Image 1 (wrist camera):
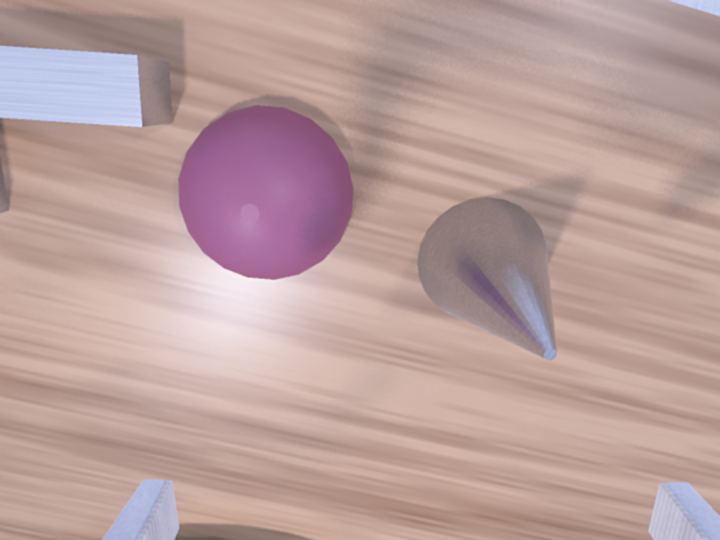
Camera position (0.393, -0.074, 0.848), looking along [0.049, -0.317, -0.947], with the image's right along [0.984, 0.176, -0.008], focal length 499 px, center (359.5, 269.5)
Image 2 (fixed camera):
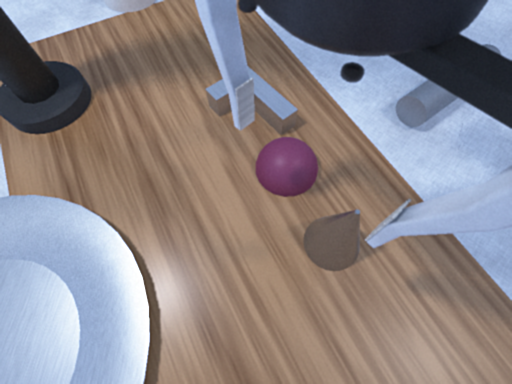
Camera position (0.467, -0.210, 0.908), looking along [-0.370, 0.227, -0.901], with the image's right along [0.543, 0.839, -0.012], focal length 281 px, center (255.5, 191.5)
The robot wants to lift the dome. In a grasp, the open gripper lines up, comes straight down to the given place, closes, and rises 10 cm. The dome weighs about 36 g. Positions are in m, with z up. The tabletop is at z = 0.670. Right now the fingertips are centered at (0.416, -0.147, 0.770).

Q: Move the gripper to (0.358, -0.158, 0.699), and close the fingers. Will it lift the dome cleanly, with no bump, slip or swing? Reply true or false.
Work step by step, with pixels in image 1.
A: Open fingertips: (75, 344) and (356, 345)
Their height above the table: 0.029 m
Way in: clear.
Between the pads: nothing. They close 0.030 m to the side of it.
Answer: false

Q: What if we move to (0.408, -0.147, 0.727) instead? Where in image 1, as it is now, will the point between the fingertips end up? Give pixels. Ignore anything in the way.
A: (370, 382)
